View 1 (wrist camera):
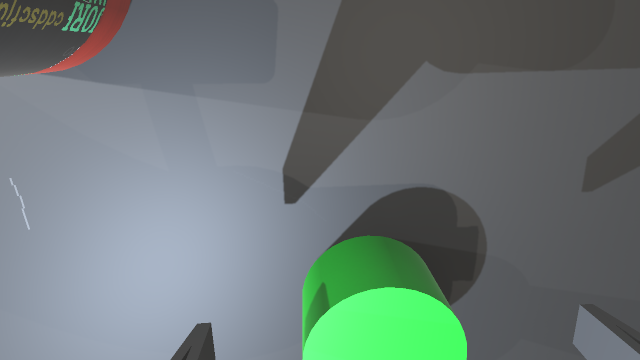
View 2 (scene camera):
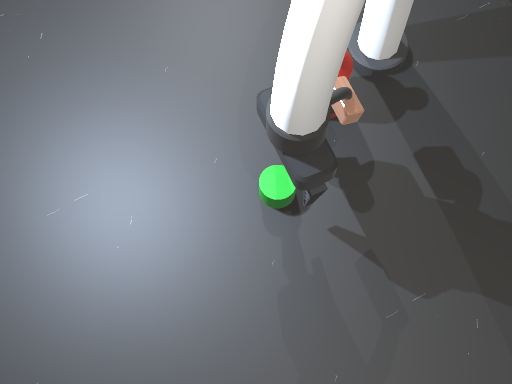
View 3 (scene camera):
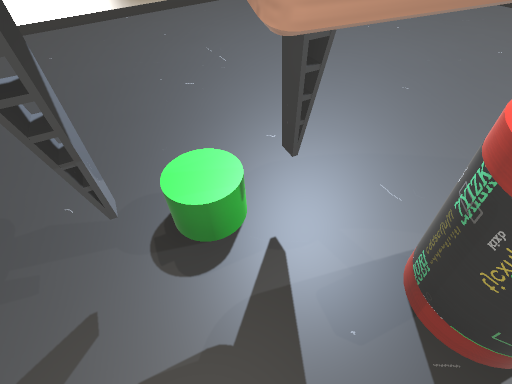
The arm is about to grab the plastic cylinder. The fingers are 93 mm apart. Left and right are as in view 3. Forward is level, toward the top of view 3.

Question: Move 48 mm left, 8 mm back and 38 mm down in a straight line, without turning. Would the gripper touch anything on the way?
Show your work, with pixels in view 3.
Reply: Path of the gripper's tip: (208, 177) to (137, 234)
Height above the table: 48 mm to 10 mm
After 31 mm, a finger hits the plastic cylinder at (242, 168).
Answer: Yes
